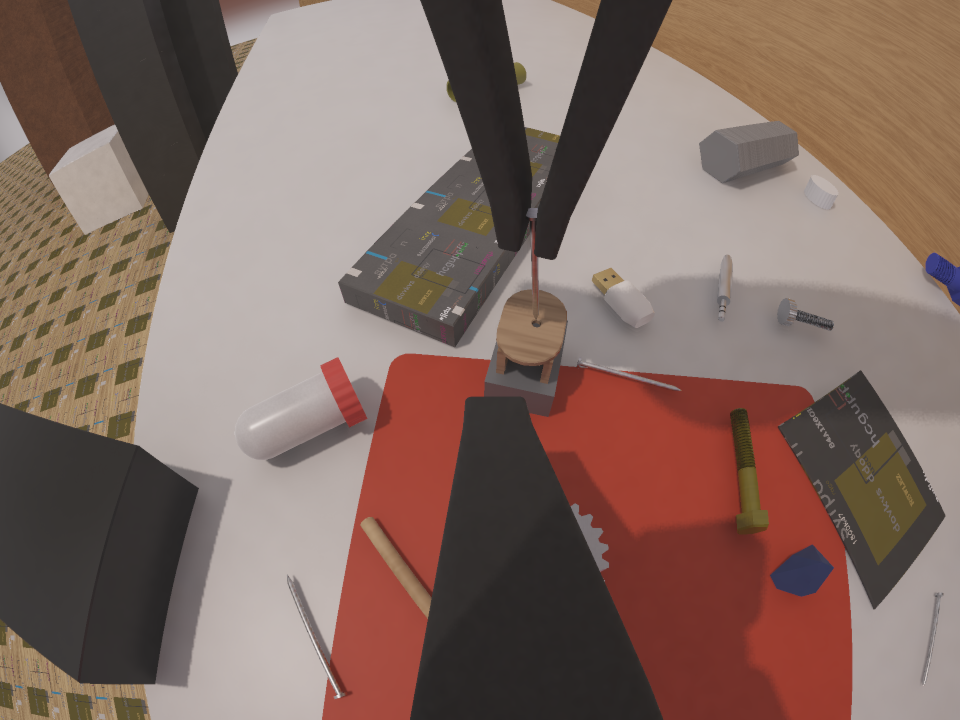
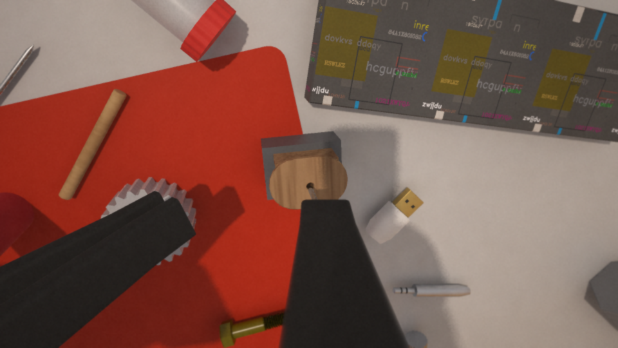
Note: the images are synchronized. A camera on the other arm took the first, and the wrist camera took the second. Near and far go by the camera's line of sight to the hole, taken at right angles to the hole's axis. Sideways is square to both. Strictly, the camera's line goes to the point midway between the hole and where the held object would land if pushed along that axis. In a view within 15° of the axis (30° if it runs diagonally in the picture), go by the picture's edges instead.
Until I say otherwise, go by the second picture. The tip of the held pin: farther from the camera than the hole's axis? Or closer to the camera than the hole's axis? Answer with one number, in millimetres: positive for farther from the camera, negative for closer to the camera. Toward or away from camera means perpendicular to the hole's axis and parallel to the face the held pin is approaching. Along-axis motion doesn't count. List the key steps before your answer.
The second picture: leading end at (309, 188), hole at (310, 186)
The first picture: leading end at (535, 319), hole at (536, 323)
Let g be the gap along the axis, d the offset away from the second picture's camera, and s the offset to the right in the second picture
s ≈ -0.4 mm
In the second picture it looks 0.5 mm out along the axis: 0.43 g + 0.9 d = 0.5
In the first picture it looks 1.1 mm out along the axis: 0.64 g + 0.19 d + 0.74 s = 1.1
Solving: g = 2.3 mm, d = -0.6 mm
Answer: -0.6

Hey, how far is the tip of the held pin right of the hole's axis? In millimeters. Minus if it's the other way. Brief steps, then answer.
Leading end at (309, 188), hole at (310, 186)
Gap along the axis ≈ 2.4 mm
Pushed straight in, it lands at (309, 185)
Its miss has a component of 1.0 px left
Scale that way ≈ 2.32 px/mm
Offset = 1.0 / 2.32 = 0.4 mm
Answer: -0.4

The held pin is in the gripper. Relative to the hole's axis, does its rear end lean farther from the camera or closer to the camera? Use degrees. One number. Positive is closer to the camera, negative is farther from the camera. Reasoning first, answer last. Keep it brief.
If it were straight, the held pin would be seen about 26° from end-on
It's seen about 19° from end-on
Its rear end leans 26 - 19 = 7° closer to the camera, so its leading end points farther from the camera
Answer: 7
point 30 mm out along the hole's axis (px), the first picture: (546, 261)
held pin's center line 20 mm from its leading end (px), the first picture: (535, 279)
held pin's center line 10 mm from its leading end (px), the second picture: (313, 195)
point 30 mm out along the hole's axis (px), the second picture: (324, 220)
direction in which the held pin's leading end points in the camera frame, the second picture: [-0.13, -0.25, 0.96]
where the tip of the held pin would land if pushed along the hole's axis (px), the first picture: (535, 323)
